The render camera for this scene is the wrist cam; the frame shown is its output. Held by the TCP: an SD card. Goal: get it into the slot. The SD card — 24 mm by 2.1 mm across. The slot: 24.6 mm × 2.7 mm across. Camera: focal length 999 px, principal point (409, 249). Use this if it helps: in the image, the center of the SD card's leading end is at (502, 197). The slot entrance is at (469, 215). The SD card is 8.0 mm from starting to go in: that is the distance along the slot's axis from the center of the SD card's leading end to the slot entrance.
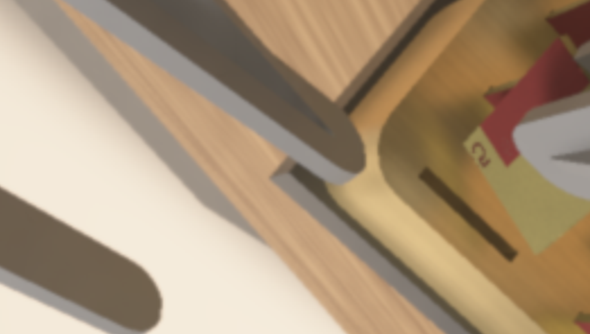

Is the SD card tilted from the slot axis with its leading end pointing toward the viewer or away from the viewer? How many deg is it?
toward, 10°
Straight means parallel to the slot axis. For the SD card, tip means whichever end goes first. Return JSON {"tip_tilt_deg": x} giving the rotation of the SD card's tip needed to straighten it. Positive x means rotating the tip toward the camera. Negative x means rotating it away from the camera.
{"tip_tilt_deg": -10}
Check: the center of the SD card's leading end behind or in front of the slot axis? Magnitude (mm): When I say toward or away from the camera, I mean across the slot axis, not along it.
behind, 3.2 mm
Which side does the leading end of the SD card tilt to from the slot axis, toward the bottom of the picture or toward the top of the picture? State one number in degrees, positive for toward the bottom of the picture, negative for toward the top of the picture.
25
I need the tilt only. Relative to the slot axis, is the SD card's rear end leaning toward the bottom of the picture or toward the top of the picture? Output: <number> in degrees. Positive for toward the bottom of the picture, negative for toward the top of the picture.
-25
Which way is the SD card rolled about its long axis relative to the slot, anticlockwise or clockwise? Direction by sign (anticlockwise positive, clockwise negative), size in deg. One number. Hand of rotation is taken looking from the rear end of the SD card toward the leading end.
-27
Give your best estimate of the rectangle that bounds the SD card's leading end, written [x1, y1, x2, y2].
[463, 141, 542, 255]
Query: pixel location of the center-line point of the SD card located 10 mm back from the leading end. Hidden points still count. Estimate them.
(531, 169)
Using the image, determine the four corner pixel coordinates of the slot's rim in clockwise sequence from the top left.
(426, 165), (518, 252), (510, 263), (417, 176)
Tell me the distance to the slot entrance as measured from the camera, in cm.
18.5 cm
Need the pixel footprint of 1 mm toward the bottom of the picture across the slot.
5.4
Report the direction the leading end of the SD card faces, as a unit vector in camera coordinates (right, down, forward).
[-0.42, 0.44, 0.80]
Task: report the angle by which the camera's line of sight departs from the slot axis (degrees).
24°
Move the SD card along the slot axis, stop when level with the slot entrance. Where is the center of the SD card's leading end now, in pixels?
(483, 199)
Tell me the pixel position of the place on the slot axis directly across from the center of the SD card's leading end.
(487, 214)
